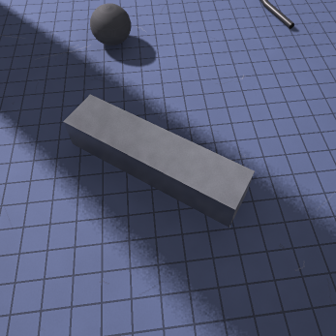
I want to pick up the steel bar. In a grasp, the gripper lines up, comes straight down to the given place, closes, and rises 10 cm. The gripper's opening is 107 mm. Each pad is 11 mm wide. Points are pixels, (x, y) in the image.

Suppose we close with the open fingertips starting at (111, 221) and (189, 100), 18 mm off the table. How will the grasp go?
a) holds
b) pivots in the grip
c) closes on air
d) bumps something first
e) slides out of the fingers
a
